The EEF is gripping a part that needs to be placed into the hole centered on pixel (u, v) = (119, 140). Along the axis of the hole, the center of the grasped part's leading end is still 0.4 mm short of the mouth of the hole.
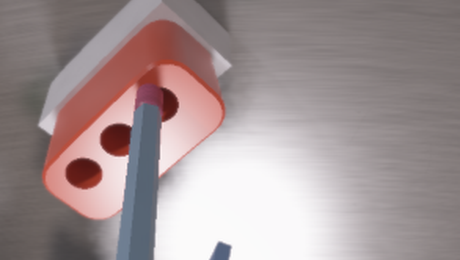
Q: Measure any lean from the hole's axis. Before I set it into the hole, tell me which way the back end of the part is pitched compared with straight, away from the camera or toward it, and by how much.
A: Away from the camera by 3°
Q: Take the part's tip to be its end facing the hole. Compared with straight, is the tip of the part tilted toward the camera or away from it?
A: The tip is tilted 3° toward the camera.
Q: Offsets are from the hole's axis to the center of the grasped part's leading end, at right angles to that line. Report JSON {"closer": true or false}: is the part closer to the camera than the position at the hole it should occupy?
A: {"closer": true}
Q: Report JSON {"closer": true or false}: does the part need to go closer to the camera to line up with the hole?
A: {"closer": false}
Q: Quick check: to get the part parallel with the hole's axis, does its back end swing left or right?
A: Right
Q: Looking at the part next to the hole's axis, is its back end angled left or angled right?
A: Left
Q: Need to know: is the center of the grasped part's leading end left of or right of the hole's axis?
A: Right
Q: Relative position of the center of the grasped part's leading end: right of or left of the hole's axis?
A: Right
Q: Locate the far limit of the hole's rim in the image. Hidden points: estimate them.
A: [119, 157]
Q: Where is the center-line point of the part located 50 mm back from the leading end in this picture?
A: [142, 181]
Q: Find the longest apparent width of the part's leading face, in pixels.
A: 21 px
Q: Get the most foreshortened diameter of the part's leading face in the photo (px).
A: 18 px
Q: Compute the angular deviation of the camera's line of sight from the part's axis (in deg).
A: 28°
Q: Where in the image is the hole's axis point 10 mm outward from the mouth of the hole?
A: [118, 154]
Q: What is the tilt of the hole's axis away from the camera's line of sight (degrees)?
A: 29°
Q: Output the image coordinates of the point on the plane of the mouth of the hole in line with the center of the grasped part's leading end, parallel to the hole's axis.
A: [149, 93]
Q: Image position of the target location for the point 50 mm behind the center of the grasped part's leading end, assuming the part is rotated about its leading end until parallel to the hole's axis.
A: [151, 172]
